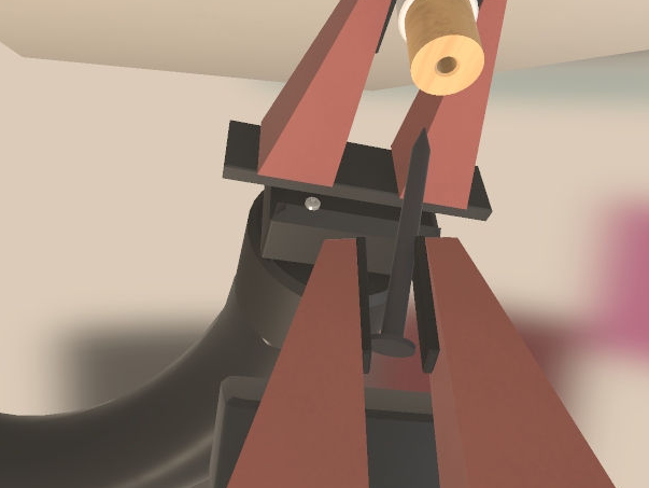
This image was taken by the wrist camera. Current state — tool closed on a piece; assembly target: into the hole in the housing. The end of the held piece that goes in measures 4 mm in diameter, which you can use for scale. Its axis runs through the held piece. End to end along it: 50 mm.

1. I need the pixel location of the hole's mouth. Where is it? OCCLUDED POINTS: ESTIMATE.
[447, 66]

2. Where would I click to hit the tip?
[424, 128]

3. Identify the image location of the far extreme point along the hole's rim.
[448, 74]

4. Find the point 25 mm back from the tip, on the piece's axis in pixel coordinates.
[409, 226]

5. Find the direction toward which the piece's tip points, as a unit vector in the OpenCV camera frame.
[0.21, -0.87, 0.45]

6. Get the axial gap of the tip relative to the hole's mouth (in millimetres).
18.0

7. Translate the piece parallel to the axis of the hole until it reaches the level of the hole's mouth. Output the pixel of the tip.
[416, 74]

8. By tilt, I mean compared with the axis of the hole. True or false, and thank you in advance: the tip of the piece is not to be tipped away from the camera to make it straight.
False

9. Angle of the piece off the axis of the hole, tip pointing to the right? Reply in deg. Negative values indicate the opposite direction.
+12.9
